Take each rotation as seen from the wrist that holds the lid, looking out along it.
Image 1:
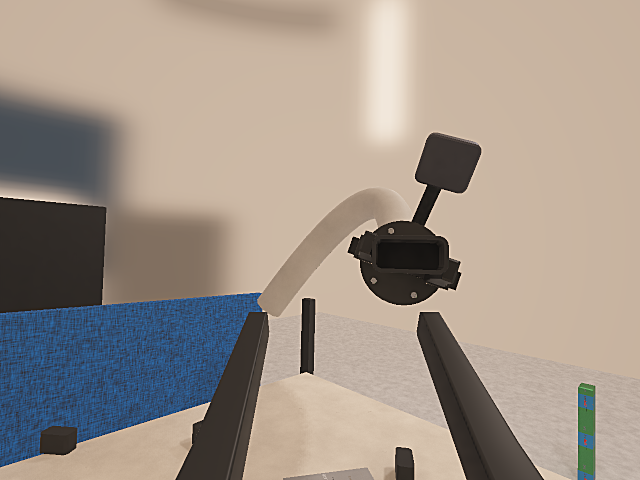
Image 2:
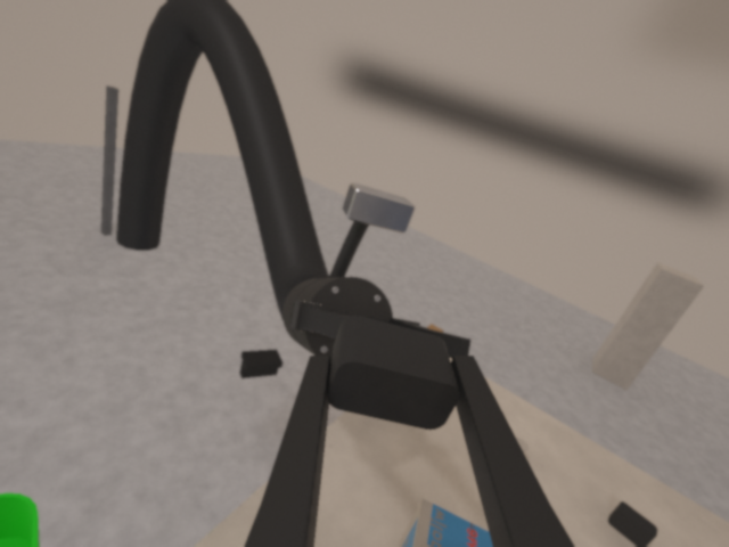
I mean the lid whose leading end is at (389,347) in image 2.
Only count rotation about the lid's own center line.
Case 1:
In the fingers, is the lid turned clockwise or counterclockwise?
clockwise
